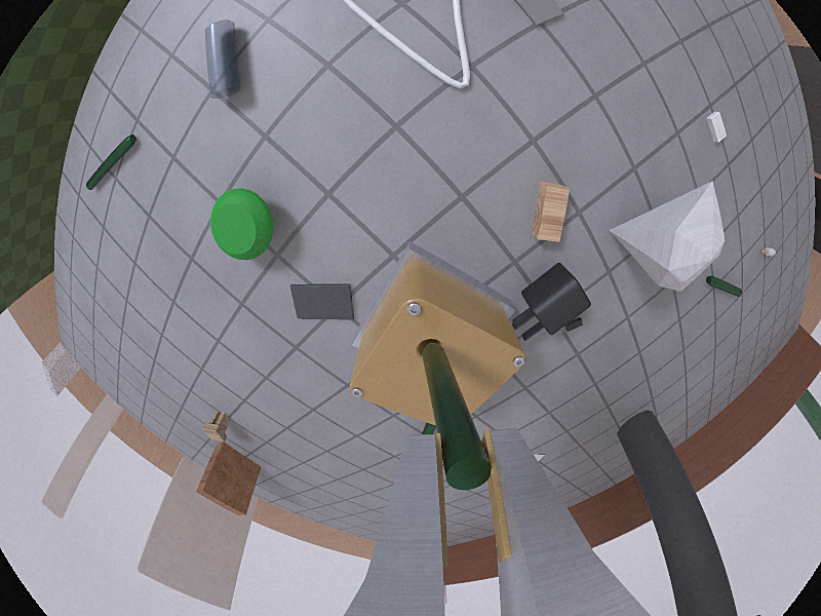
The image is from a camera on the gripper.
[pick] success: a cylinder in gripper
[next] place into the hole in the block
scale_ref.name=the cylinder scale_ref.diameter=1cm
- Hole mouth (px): (430, 350)
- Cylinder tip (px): (432, 350)
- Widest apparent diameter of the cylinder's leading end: 15 px
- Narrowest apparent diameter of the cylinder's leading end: 14 px
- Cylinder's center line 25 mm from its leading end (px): (438, 372)
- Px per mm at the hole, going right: 2.0
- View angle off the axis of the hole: 40°
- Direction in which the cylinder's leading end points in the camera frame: [-0.05, -0.22, 0.98]
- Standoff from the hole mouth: 8.5 mm
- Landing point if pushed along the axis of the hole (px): (431, 338)

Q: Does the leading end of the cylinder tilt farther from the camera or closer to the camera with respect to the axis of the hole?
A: Farther

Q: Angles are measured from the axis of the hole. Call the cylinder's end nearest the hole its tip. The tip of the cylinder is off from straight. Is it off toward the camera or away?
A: away

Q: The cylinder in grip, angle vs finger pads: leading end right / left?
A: Left

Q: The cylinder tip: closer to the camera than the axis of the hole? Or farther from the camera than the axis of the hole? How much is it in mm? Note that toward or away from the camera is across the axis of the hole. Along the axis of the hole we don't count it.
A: 7.3 mm closer

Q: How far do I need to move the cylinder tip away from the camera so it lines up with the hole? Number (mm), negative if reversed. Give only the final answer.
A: 7.3
